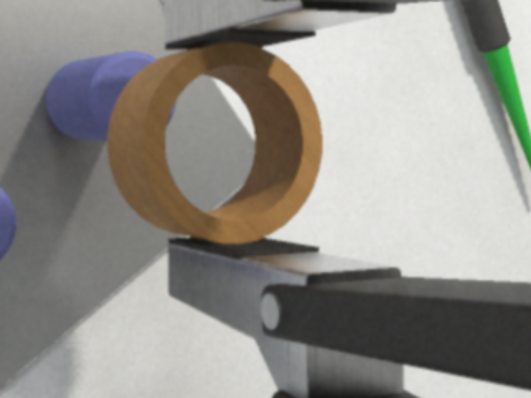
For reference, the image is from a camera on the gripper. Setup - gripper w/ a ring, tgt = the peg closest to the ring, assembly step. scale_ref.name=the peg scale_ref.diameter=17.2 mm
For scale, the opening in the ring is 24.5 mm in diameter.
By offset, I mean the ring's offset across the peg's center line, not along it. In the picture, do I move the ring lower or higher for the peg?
Move it higher in the picture.
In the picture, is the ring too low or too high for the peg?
It's too low in the picture.
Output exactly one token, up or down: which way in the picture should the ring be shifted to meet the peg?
up
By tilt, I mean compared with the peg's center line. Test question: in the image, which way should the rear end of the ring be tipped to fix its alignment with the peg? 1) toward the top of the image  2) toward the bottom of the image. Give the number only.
2
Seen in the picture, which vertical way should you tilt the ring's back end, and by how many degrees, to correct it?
Down, 2.2°
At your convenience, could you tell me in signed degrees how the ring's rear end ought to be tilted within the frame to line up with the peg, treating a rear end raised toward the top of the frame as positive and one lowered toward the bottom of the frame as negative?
-2.2°
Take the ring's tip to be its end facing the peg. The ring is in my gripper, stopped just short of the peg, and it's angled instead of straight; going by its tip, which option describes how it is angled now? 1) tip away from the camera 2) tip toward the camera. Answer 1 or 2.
2
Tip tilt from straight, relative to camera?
1.7° toward the camera.
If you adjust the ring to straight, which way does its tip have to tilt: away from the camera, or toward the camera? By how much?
Away from the camera, 1.7 degrees
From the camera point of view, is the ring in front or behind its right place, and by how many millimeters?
Behind, 6 mm
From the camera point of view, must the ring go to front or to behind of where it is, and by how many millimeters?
To front, 6 mm
